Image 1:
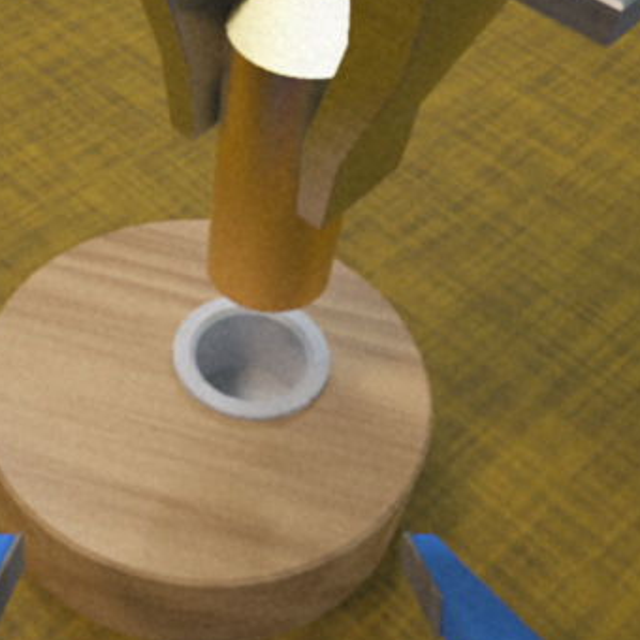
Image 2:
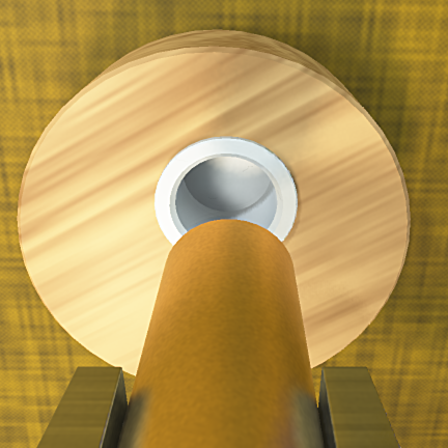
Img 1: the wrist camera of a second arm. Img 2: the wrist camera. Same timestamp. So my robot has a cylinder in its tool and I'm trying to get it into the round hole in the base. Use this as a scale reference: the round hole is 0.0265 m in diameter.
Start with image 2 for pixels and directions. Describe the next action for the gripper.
Move the cylinder 1.0 mm left. Then push it straight in.
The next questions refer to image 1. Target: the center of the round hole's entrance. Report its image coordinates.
(251, 352)
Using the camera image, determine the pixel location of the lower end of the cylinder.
(268, 267)
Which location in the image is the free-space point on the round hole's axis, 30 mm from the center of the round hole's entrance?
(266, 262)
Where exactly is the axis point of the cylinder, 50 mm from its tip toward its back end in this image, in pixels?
(300, 59)
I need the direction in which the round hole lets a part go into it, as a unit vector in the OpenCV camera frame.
[-0.04, 0.57, 0.82]
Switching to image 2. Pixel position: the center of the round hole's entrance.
(226, 206)
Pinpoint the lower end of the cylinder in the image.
(229, 277)
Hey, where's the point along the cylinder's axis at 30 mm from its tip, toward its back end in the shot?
(223, 401)
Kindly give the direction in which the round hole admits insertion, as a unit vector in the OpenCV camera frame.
[-0.02, -0.34, 0.94]
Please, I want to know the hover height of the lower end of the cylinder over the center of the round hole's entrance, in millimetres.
29.6 mm
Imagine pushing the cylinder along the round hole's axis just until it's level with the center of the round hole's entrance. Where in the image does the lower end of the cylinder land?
(230, 207)
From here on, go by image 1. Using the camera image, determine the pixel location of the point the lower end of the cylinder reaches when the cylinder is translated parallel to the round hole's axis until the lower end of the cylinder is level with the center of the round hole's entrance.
(253, 355)
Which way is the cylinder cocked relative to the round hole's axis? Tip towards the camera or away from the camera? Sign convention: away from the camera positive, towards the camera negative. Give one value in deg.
-1.3
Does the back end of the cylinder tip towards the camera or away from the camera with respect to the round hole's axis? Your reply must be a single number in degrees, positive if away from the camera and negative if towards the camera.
1.3
